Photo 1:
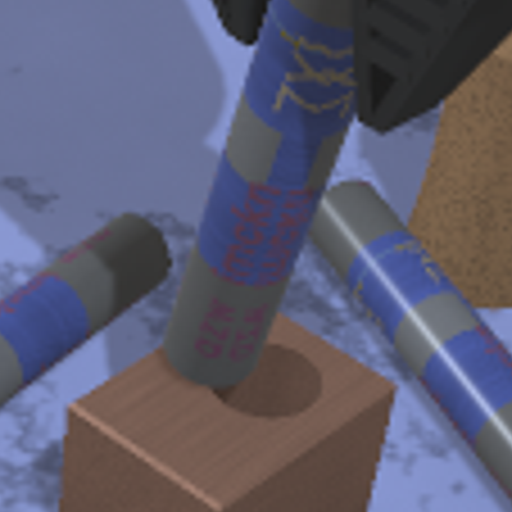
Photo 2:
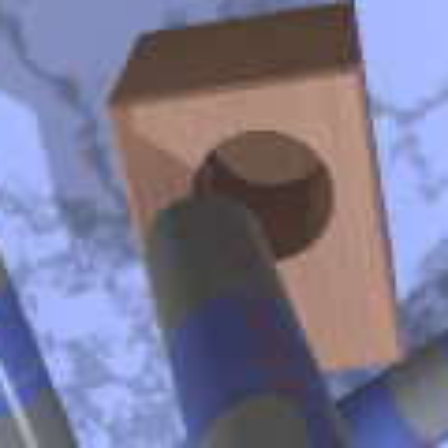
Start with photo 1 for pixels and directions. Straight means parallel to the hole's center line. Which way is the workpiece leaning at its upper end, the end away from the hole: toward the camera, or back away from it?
Toward the camera
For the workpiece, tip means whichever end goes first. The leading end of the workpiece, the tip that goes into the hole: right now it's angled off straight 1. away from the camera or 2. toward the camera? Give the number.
1
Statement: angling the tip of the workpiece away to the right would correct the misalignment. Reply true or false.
true
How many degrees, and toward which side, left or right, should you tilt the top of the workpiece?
8 degrees, left
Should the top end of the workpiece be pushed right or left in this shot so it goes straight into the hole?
Left.
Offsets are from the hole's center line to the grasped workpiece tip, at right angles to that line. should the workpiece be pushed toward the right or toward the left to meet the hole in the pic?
toward the right
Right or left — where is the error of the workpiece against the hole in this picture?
Left
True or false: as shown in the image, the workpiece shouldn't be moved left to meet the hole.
True
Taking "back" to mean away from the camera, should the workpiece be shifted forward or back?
forward
